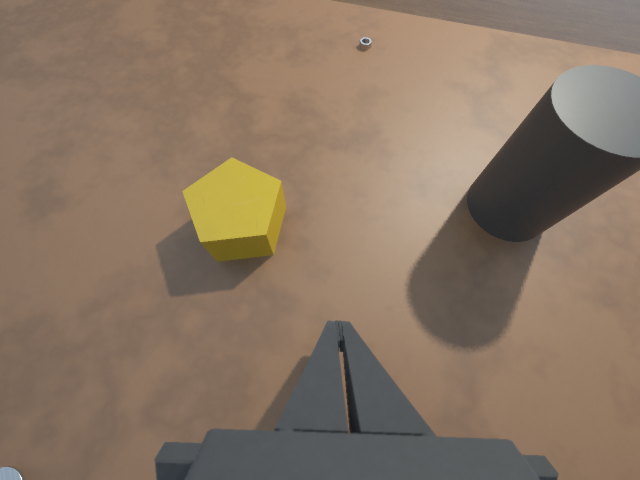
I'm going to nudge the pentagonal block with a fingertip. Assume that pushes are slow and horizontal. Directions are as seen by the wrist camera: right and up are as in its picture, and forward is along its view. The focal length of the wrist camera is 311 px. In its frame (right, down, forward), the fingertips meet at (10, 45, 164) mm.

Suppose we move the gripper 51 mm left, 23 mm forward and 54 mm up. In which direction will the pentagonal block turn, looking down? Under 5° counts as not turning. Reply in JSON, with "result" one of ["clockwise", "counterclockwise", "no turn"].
{"result": "no turn"}

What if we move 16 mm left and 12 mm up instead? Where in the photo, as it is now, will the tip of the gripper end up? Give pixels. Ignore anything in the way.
(306, 303)

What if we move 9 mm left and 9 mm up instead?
(320, 308)

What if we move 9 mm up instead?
(338, 308)

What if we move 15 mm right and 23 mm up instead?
(367, 280)
